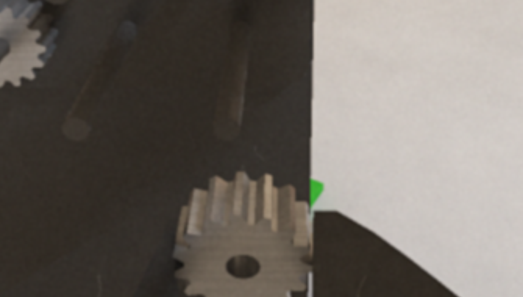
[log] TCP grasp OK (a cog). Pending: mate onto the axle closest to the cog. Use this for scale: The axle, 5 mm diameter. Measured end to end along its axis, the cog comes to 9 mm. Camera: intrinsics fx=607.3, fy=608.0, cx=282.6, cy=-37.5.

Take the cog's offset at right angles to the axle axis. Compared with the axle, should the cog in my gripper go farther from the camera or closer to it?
It should go closer to the camera.
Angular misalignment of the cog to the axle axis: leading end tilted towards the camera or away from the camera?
towards
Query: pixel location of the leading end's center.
(245, 221)
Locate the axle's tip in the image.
(226, 129)
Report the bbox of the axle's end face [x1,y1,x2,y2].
[212, 117, 240, 140]
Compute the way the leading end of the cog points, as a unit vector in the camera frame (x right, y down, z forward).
[0.00, -0.42, 0.91]
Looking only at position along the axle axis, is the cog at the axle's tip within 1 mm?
no
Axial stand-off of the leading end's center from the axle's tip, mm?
15.4 mm
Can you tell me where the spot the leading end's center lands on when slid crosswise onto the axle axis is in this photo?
(218, 188)
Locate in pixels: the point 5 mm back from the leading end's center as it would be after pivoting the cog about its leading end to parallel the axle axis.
(244, 245)
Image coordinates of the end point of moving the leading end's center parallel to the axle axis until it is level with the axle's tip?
(250, 159)
